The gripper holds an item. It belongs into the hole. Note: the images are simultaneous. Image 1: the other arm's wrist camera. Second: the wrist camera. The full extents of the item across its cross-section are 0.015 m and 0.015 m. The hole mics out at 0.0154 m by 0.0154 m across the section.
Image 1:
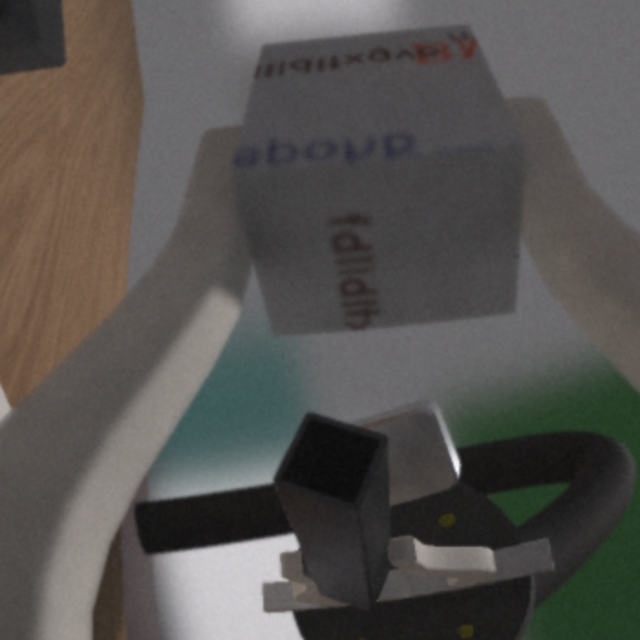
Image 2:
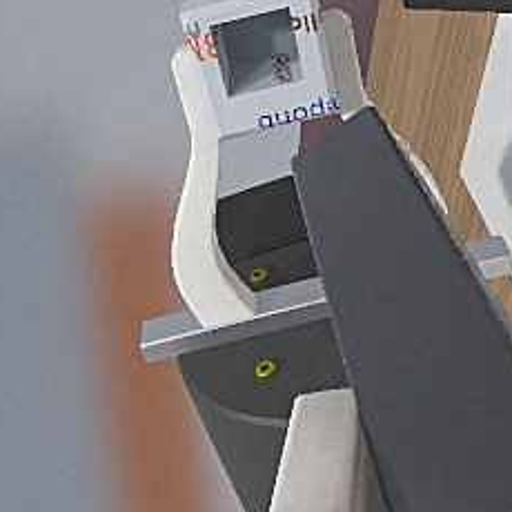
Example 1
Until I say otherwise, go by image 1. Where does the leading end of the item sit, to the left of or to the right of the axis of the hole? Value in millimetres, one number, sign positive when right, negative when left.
-13

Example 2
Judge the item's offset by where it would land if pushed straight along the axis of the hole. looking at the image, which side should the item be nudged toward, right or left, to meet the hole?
right

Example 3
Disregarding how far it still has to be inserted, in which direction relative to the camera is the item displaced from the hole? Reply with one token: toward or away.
toward

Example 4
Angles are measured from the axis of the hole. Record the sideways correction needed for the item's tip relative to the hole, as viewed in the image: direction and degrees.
Left, 2°

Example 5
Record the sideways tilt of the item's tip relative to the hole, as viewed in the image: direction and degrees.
Right, 2°

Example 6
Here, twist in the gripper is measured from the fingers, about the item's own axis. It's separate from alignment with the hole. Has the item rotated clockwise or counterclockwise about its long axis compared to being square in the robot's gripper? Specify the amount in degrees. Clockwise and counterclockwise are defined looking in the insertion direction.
counterclockwise, 24 degrees

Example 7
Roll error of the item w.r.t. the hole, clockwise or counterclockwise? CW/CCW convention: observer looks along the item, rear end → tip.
counterclockwise

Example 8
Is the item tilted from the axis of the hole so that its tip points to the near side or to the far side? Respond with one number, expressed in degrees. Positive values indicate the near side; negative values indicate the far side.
6

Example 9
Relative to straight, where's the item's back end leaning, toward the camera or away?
It's leaning away from the camera.
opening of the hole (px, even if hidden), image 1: x=388, y=236
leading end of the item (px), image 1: x=331, y=459
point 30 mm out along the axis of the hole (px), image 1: x=401, y=380
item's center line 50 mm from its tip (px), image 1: x=349, y=549
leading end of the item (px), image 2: x=356, y=168
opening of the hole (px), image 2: x=257, y=53
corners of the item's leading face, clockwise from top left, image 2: x=287, y=161, x=371, y=102, x=423, y=176, x=343, y=231
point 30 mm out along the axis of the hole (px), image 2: x=261, y=116
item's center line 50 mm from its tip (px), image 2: x=443, y=360
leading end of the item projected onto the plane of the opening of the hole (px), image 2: x=328, y=69
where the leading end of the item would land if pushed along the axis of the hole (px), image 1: x=286, y=281
